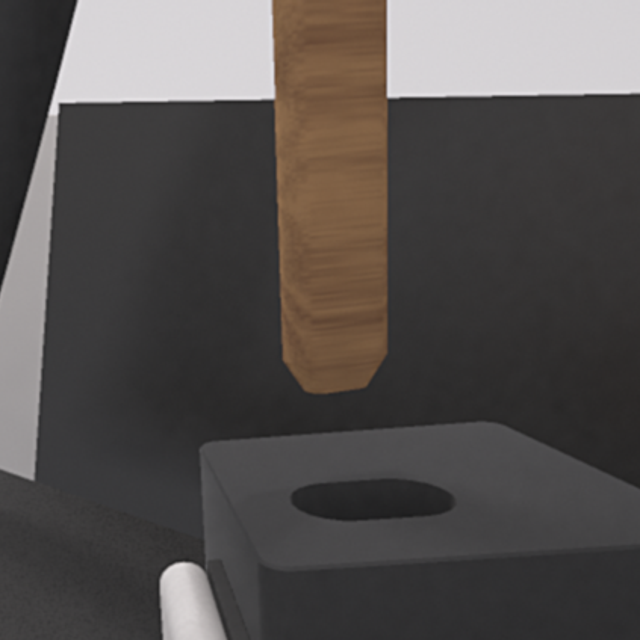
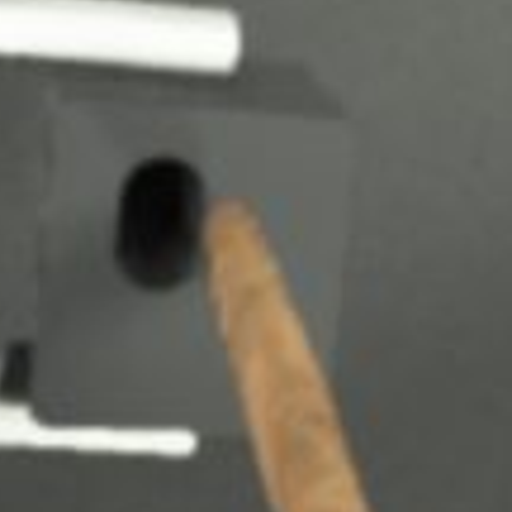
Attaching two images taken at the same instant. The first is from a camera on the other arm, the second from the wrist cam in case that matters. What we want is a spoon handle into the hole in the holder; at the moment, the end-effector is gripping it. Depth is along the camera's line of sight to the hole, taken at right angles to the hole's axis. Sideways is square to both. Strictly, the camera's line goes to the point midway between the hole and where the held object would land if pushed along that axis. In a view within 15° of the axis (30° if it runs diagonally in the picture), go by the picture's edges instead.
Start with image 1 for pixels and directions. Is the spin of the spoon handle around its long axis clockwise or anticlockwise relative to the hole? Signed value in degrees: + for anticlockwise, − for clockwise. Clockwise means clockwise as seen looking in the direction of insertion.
12

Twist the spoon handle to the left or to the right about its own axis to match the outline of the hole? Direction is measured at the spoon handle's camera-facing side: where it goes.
Left

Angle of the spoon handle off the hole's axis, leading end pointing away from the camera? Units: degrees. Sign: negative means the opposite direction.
0

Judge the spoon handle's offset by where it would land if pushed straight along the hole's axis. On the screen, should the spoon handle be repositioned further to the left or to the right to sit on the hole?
It should be repositioned further to the right.

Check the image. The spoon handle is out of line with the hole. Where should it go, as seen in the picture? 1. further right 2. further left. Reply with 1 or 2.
1

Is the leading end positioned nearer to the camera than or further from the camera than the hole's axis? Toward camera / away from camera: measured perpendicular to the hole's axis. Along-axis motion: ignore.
Further

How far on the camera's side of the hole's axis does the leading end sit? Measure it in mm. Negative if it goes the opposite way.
-6.8

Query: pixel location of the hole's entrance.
(370,498)

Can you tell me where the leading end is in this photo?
(335,387)

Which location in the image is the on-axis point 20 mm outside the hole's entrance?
(370,326)

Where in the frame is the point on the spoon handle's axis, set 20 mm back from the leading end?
(332,222)

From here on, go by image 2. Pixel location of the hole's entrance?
(160,224)

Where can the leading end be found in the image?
(230,245)

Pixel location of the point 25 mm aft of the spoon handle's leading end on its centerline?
(253,312)

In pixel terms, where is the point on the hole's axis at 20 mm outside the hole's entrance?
(170,272)

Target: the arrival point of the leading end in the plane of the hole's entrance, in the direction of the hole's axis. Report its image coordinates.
(221,220)

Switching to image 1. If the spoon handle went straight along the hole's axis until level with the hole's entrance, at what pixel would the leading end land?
(336,475)
